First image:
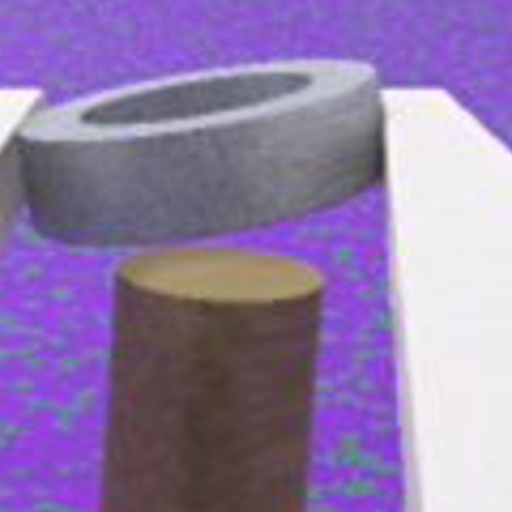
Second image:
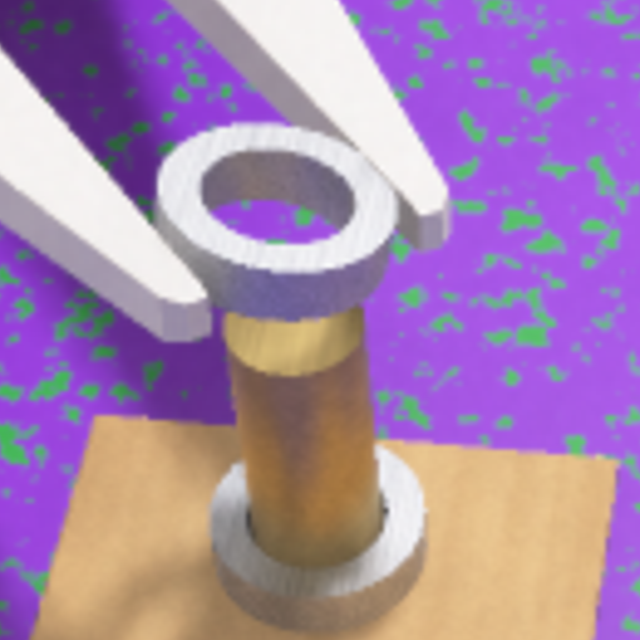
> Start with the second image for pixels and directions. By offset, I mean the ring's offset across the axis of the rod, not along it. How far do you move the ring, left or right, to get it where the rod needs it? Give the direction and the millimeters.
1.4 mm right
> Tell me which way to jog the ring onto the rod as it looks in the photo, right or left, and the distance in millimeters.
Right, 1.4 millimeters
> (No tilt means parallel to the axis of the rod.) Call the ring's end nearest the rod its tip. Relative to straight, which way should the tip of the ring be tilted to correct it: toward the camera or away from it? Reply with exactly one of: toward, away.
away
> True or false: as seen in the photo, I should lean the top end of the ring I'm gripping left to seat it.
True
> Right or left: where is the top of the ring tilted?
right
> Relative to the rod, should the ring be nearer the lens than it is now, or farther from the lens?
Nearer
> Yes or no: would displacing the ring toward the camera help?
Yes
